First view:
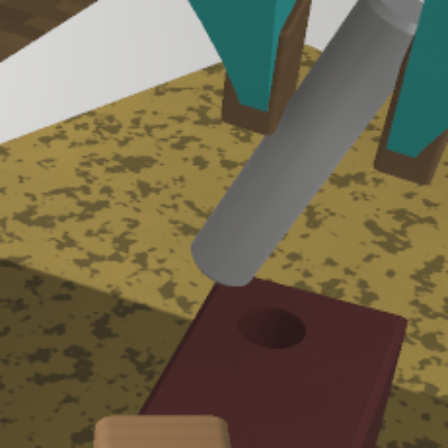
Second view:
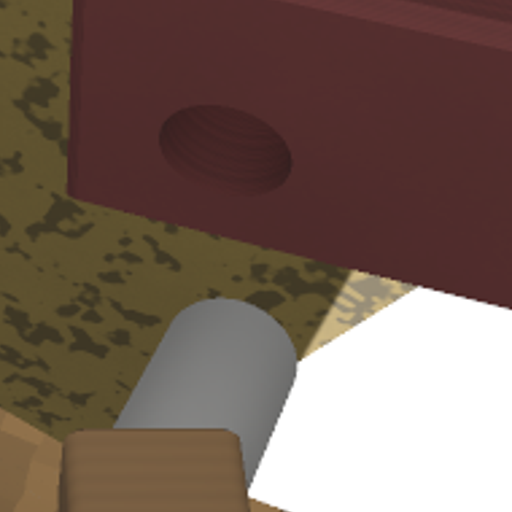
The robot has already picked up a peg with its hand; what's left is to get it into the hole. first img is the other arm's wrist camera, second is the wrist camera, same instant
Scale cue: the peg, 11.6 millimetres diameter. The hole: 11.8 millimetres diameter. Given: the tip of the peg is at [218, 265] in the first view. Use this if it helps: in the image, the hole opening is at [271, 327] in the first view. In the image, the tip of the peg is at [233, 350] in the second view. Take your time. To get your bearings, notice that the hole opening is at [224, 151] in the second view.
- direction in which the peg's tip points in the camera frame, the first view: [-0.37, 0.65, 0.67]
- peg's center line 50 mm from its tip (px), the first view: [392, 23]
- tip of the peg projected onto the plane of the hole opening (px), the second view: [269, 232]
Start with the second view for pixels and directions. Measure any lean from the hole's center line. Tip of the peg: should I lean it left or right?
Left.
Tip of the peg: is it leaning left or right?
Right.
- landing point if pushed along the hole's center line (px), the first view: [209, 328]
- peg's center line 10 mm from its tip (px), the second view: [203, 412]
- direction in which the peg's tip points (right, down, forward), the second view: [0.39, -0.44, 0.81]
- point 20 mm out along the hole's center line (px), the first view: [288, 232]
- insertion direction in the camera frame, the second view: [0.34, -0.75, 0.56]
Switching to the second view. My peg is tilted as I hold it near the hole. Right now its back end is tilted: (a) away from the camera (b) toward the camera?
b
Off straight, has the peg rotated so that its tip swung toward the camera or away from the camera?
Away from the camera
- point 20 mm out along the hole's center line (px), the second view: [163, 332]
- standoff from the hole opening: 13.5 mm
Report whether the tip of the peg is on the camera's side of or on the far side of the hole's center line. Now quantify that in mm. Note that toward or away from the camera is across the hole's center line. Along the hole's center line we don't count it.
far side, 9.1 mm
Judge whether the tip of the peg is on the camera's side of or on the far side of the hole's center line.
far side
